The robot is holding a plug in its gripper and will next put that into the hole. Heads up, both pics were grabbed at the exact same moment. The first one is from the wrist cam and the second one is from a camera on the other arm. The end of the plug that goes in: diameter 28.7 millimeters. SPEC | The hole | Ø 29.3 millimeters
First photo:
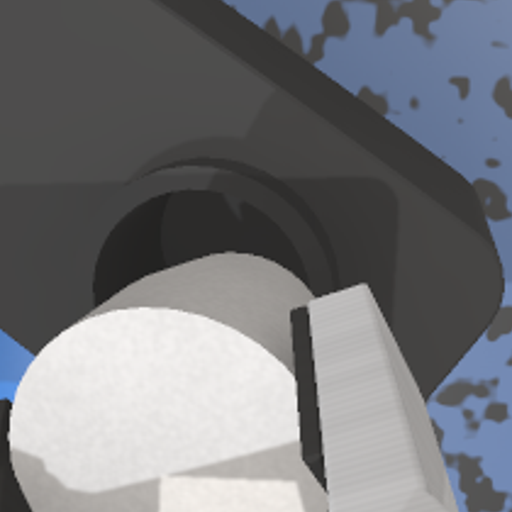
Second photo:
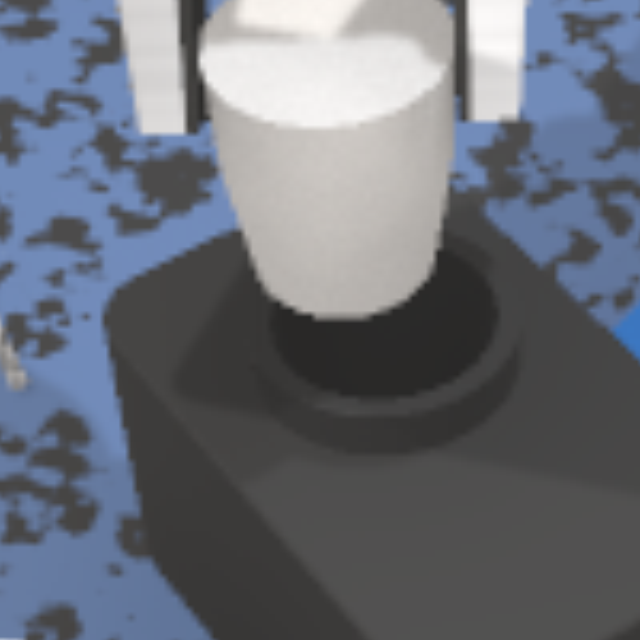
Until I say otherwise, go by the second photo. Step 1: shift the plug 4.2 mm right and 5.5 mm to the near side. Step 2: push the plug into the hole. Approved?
Yes. It's already straight, so go ahead.
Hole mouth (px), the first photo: (199, 300)
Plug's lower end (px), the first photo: (236, 342)
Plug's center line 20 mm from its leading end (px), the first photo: (199, 407)
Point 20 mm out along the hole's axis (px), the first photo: (157, 353)
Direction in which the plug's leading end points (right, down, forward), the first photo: [0.18, -0.19, 0.97]
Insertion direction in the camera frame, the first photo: [0.17, -0.20, 0.97]
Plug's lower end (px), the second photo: (345, 254)
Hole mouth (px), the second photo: (383, 316)
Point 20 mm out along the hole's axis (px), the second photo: (374, 199)
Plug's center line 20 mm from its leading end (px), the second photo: (334, 133)
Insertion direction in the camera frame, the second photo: [0.07, 0.65, 0.75]
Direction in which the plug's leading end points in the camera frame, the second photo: [0.07, 0.65, 0.75]
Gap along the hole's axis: 6.2 mm
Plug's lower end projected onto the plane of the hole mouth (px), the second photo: (348, 289)
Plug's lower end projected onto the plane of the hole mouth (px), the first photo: (245, 326)
